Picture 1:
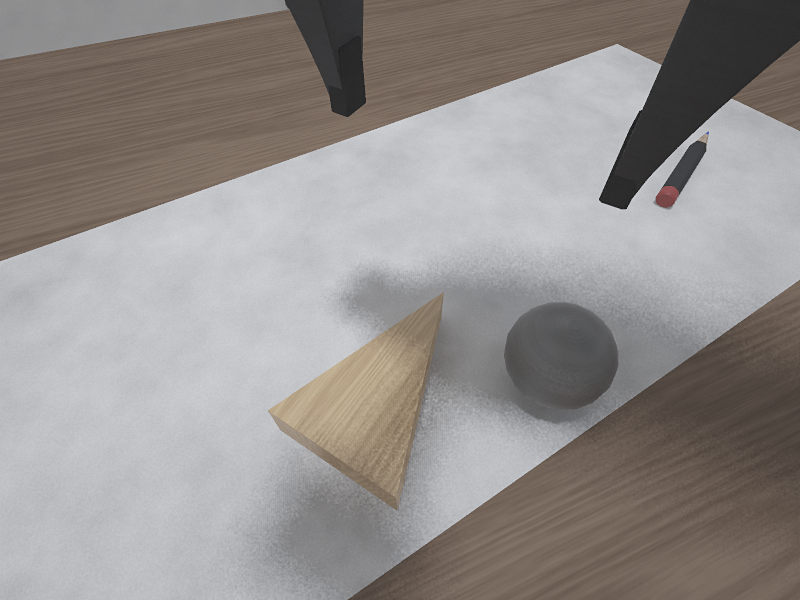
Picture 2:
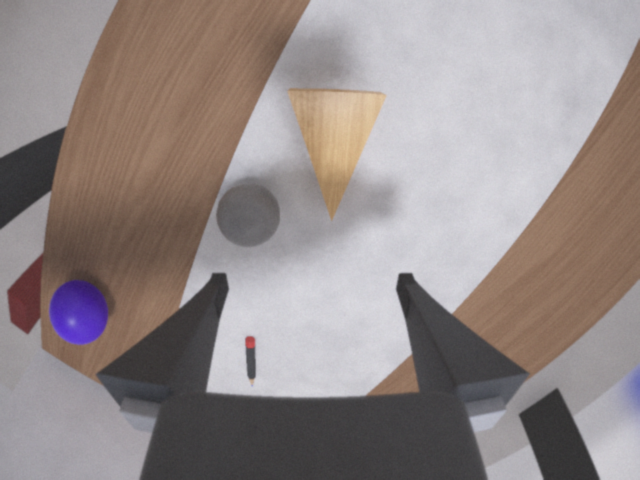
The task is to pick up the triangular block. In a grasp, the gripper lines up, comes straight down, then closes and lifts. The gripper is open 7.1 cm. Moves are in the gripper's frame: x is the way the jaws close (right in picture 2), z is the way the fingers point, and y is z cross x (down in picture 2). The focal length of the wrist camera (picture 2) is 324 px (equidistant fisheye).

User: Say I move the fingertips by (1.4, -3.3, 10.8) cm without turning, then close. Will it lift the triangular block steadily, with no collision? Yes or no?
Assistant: Yes

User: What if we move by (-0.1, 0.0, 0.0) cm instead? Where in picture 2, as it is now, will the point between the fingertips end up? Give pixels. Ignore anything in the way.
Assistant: (308, 282)

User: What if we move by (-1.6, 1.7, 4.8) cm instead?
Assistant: (284, 251)

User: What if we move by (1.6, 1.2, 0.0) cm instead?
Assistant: (349, 302)

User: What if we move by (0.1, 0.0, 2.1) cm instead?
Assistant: (314, 253)

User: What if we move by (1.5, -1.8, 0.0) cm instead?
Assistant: (352, 246)

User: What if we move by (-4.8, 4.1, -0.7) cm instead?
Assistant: (215, 353)

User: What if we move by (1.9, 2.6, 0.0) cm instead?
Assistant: (353, 325)

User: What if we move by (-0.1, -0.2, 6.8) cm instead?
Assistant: (311, 206)
